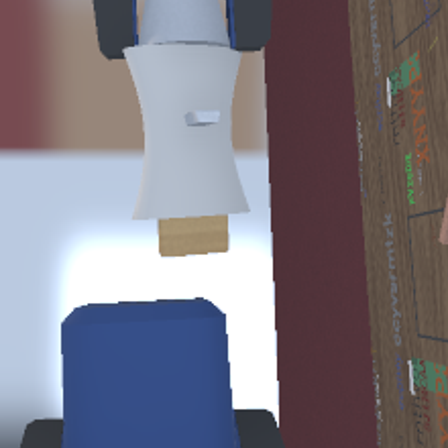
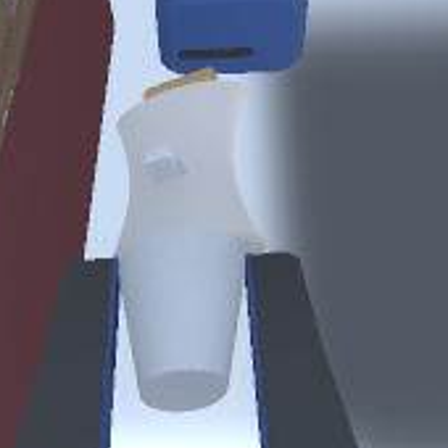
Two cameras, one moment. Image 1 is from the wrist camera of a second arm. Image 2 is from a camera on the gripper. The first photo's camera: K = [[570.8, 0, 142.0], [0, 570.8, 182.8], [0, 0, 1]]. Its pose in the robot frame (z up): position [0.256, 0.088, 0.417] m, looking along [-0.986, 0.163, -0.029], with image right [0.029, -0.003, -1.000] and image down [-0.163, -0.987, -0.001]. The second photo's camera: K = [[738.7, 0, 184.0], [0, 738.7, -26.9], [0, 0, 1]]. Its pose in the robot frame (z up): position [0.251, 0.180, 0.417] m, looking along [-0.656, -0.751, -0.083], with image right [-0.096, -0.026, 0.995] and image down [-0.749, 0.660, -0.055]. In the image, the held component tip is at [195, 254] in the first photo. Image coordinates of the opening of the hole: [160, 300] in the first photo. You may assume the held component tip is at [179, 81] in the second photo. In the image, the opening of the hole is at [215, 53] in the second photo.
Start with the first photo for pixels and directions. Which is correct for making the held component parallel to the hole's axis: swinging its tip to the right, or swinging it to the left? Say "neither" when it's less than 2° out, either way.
neither
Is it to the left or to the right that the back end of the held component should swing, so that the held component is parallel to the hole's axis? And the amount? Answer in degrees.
0.6° left
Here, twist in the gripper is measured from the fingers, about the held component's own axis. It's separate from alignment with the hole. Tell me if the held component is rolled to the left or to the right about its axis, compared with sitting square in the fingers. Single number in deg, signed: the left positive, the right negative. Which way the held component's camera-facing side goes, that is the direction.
-21.5
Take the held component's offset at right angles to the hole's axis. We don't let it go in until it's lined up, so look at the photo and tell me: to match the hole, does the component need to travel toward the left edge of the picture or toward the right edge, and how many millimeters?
Toward the left edge, 7.0 mm
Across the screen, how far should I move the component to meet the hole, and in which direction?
7.0 mm to the left
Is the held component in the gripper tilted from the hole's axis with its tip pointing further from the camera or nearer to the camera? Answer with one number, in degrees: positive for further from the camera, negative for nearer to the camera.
8.5
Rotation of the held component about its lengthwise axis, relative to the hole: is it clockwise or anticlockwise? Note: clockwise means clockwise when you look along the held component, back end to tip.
anticlockwise
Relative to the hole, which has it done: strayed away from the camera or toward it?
toward
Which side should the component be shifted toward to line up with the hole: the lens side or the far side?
the far side
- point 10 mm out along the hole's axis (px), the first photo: [157, 247]
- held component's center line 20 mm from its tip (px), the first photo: [189, 147]
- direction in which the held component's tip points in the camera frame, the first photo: [0.05, 1.00, -0.01]
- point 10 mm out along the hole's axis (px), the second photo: [219, 94]
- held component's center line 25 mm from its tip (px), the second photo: [181, 190]
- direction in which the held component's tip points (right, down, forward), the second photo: [-0.01, -0.54, 0.84]
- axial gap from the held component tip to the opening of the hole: 8.2 mm
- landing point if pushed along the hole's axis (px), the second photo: [179, 48]
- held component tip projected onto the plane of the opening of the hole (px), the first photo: [198, 299]
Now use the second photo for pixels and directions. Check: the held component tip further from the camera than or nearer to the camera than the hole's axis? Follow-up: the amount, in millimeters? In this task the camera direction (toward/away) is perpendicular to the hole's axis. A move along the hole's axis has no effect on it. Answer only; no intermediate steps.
2.0 mm nearer
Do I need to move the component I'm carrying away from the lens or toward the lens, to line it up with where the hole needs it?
I need to move it away from the lens.
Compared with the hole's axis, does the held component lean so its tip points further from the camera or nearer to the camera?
further
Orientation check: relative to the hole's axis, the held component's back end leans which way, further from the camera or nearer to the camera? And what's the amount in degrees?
8.5° nearer
